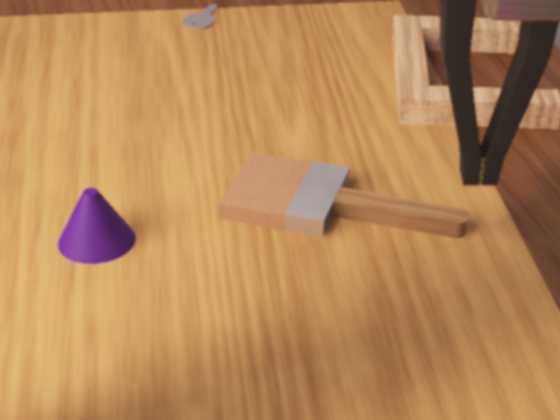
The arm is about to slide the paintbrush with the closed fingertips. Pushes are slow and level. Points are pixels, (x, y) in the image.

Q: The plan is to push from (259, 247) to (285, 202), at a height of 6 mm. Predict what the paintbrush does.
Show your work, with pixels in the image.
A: In the image, it goes mostly up.
The center of mass is at (321, 198).
The push's line passes left of the center of mass.
Pushing up, left of the center of mass, turns it clockwise.
Answer: It slides, and turns clockwise by about 15° (seen from above).
